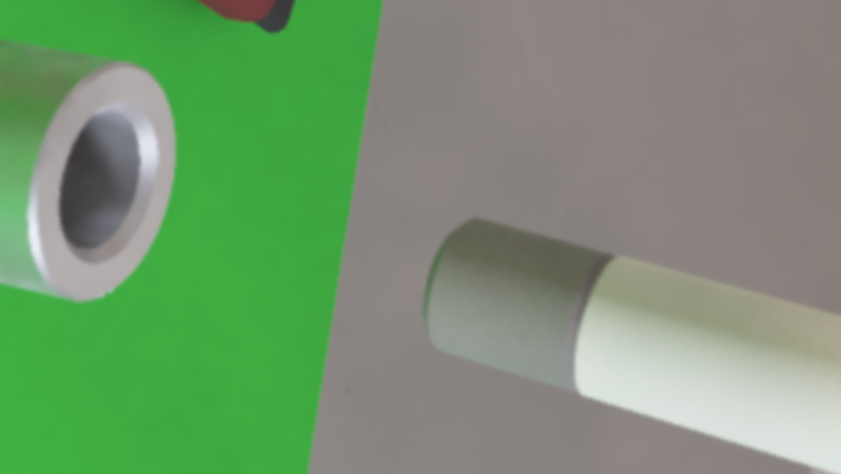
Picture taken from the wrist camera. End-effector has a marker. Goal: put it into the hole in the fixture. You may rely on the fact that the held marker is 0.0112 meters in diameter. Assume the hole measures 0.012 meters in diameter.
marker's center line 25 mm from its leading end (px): (739, 365)
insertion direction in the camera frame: [-0.92, -0.14, 0.36]

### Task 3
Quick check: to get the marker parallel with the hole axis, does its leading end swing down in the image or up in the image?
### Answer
down

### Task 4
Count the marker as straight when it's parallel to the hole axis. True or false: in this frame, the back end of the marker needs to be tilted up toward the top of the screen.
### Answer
True

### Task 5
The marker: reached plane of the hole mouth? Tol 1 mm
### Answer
no
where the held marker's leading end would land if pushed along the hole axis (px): (145, 214)
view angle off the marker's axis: 67°
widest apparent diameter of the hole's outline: 142 px
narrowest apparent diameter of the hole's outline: 78 px
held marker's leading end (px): (450, 281)

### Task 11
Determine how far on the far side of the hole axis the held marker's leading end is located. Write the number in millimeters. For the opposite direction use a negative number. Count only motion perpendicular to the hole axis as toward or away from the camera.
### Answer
+6.7

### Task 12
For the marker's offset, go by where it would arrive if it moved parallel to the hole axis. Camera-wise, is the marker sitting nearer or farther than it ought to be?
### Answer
farther

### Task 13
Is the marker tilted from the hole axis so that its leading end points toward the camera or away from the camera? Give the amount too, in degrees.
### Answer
away, 2°
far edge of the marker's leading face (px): (471, 285)
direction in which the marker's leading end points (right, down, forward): [-0.90, -0.20, 0.40]
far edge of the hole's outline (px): (146, 190)

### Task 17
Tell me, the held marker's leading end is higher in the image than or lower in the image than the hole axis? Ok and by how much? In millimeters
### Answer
lower, 2.0 mm

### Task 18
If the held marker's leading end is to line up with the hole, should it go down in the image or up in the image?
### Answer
up
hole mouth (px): (109, 182)
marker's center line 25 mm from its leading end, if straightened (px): (746, 345)
